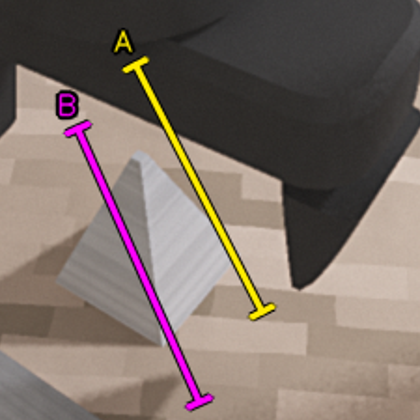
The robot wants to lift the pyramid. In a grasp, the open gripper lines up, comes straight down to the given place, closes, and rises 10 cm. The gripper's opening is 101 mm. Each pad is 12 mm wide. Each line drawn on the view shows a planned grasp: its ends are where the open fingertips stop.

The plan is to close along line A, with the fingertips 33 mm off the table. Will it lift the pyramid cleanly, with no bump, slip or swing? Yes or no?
No
